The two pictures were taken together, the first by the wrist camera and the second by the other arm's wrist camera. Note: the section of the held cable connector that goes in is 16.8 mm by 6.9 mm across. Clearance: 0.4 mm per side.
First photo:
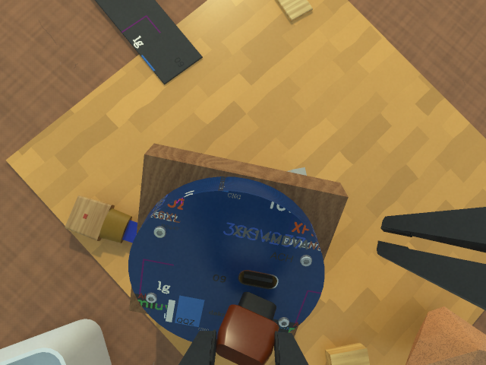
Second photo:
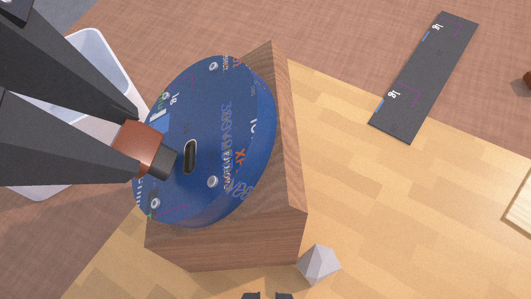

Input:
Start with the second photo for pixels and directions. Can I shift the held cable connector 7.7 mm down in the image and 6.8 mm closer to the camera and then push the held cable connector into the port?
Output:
Not yet. That move goes the wrong way. Swing the held cable connector's back end 5 degrees down in the image and 20 degrees closer to the camera, pivoting on its tip. Twist it 2 degrees counterclockwise, as seen from its back end. Move the held cable connector 7.7 mm up in the image and 6.8 mm closer to the camera. Then guide it straight in.

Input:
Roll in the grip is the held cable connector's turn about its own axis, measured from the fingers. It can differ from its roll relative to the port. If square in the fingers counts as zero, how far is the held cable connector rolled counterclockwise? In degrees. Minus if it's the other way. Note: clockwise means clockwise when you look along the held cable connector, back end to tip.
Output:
-12

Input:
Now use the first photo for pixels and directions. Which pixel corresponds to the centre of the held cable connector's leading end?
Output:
(259, 301)

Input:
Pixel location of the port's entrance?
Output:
(258, 279)

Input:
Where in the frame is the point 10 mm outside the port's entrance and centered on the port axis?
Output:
(258, 295)

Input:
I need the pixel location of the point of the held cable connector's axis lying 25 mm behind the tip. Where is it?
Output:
(241, 350)

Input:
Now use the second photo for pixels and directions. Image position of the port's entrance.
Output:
(189, 156)

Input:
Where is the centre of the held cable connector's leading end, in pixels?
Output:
(171, 166)

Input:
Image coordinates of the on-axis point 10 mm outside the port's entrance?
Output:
(173, 149)

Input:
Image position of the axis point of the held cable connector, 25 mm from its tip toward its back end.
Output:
(122, 141)

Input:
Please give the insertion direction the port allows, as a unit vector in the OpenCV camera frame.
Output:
[0.58, 0.35, 0.73]

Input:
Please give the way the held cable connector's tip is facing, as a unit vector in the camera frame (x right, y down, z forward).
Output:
[0.76, 0.48, 0.44]

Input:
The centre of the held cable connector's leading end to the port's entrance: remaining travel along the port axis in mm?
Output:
2.8 mm

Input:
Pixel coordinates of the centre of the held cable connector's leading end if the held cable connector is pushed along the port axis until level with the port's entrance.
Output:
(175, 168)

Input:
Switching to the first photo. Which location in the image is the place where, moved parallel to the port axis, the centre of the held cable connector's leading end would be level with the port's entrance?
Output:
(259, 296)

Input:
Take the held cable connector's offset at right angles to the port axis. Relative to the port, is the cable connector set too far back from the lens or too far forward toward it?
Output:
Too far back from the lens, 10.3 mm.

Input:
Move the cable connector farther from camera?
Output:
No
